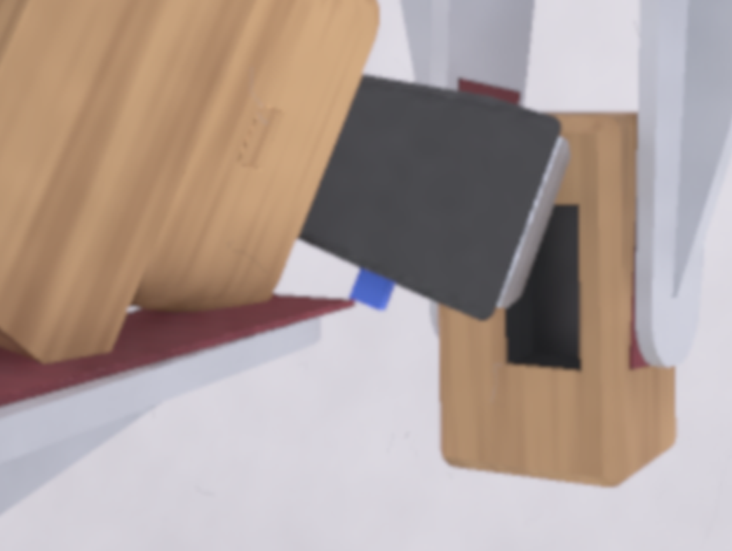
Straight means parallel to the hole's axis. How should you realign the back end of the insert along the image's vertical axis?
Tilt it down
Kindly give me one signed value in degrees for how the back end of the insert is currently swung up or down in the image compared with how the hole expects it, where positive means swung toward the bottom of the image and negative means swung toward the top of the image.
-16.1°
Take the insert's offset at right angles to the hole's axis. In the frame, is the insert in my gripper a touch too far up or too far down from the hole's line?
up
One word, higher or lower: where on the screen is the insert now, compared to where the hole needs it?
higher
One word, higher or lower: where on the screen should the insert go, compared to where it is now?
lower
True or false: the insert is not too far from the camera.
True
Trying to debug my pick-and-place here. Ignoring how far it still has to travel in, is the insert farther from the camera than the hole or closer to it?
Closer
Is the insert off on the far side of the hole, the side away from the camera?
No
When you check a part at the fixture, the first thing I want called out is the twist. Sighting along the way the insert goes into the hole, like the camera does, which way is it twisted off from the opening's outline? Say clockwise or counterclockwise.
clockwise
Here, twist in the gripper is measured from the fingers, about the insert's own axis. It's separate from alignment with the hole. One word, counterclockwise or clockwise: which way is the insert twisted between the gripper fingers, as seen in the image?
clockwise
